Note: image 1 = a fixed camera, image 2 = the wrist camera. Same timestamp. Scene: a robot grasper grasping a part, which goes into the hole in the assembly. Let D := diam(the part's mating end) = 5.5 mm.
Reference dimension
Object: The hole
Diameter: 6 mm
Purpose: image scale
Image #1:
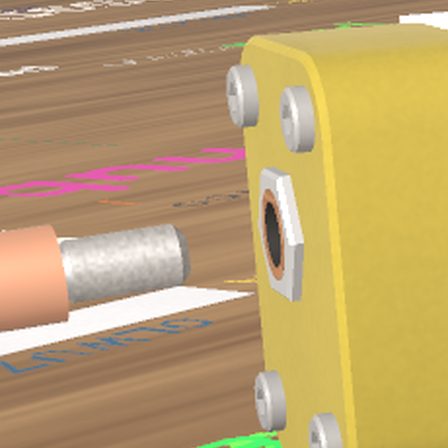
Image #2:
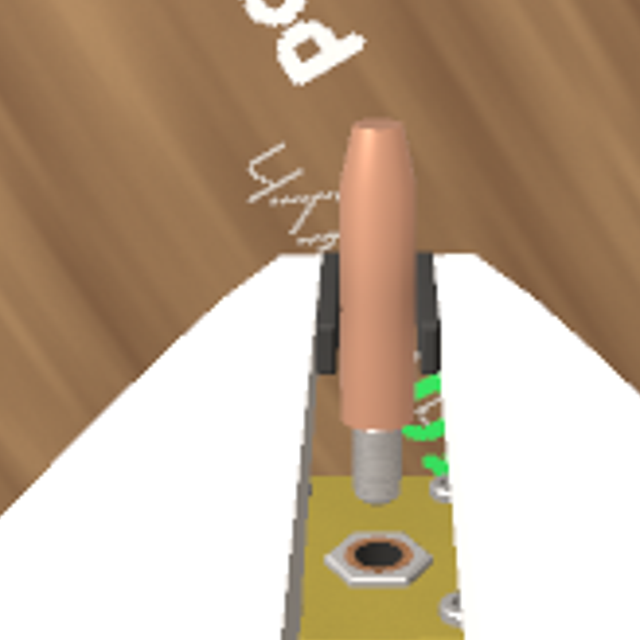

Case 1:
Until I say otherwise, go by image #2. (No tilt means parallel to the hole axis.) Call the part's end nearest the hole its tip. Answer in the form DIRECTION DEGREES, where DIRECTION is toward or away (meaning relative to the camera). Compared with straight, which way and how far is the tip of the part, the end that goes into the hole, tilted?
toward 3

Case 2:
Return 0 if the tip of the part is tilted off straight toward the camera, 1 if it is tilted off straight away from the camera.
0

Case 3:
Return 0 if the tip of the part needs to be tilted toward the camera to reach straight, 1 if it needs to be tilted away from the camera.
1

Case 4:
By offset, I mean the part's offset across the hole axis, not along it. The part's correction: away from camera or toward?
Toward the camera.

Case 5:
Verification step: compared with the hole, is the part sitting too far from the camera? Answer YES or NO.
YES
